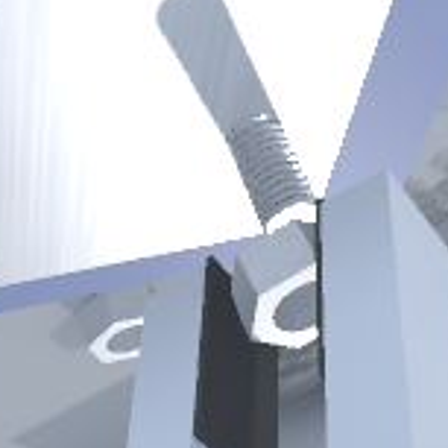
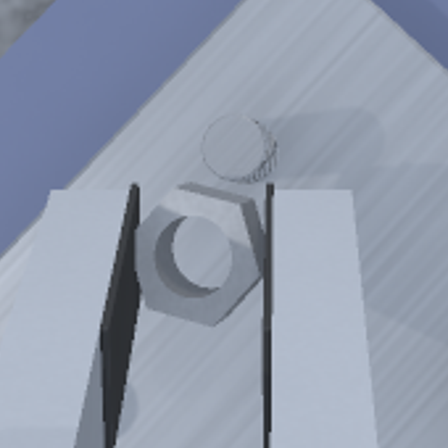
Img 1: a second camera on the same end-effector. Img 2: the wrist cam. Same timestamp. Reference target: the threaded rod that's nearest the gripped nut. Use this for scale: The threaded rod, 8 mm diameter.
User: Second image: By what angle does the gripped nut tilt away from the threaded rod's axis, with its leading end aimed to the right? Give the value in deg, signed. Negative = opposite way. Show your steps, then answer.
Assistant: Leading end at [209, 248]
10 mm back along its center line: [184, 261]
If it were straight, that would be at [195, 250]
The difference has a component of 11.0 px to the left
At about 9.64 px/mm, that's 11.0 / 9.64 = 1.1 mm
Its rear end leans asin(1.1 / 10) = 6° that way, so its leading end points to the right
=> 6
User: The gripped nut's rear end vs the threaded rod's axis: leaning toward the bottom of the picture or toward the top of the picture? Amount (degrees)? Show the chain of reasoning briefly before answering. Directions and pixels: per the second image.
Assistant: Leading end at [209, 248]
10 mm back along its center line: [184, 261]
If it were straight, that would be at [195, 250]
The difference has a component of 10.7 px toward the bottom of the picture
At about 10.12 px/mm, that's 10.7 / 10.12 = 1.1 mm
Its rear end leans asin(1.1 / 10) = 6° that way, so its leading end points toward the top of the picture
=> Down, 6°
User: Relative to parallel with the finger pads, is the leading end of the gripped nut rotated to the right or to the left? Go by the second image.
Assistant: Right
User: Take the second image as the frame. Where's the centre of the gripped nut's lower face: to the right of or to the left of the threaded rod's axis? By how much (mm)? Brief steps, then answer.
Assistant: Leading end at [209, 248], threaded rod at [233, 147]
Gap along the axis ≈ 10.4 mm
Pushed straight on, it lands at [223, 246]
Its miss has a component of 9.3 px to the left
Scale that way ≈ 8.45 px/mm
Offset = 9.3 / 8.45 = 1.1 mm
=> Left, 1.1 mm
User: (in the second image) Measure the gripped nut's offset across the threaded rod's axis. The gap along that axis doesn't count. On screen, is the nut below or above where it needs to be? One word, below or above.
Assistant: below
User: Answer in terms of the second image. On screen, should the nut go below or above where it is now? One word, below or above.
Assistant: above
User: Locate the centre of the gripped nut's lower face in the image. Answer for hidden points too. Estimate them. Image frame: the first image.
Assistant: [284, 262]
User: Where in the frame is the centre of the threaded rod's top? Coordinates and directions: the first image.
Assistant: [293, 222]
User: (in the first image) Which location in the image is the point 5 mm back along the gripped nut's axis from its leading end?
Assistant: [301, 294]
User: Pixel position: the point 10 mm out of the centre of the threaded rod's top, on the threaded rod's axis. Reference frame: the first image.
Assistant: [323, 289]
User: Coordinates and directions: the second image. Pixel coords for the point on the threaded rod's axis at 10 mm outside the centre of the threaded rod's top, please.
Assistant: [221, 143]
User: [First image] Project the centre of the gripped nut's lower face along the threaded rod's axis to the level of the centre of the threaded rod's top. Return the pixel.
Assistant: [253, 189]
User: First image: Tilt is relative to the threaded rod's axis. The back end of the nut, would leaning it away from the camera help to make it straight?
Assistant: Yes
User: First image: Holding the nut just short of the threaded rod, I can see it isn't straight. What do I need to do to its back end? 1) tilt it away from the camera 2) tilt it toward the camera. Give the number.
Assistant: 1
